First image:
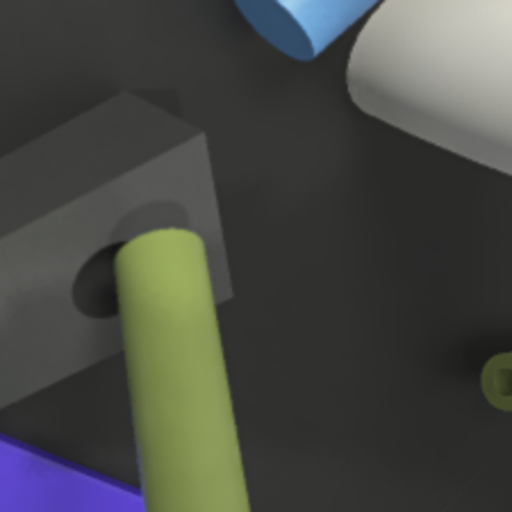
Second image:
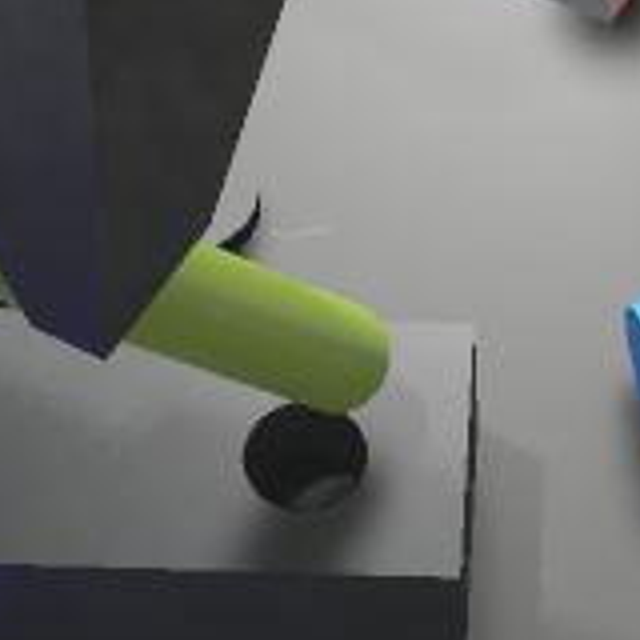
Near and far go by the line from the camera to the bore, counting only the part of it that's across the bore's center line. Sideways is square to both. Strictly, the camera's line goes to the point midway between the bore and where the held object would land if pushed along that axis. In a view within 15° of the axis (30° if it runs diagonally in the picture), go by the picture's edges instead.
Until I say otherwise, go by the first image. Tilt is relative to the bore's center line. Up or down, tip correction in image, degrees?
Down 29°

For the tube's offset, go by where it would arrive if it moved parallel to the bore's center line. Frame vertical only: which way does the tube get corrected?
Toward the bottom

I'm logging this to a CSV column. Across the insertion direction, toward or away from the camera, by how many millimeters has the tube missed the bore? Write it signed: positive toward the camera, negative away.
4

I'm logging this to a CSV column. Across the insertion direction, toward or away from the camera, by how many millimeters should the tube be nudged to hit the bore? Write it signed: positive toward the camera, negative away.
-4

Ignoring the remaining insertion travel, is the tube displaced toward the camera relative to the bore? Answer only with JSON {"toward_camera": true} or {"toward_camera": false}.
{"toward_camera": true}
